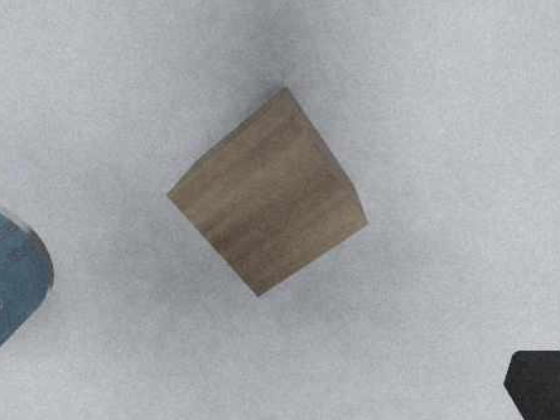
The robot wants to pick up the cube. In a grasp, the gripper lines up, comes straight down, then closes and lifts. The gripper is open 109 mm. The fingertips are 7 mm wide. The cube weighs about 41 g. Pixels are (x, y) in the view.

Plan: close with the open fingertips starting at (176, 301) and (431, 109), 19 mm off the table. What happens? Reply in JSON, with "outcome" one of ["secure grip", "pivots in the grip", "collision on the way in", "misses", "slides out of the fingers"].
{"outcome": "secure grip"}
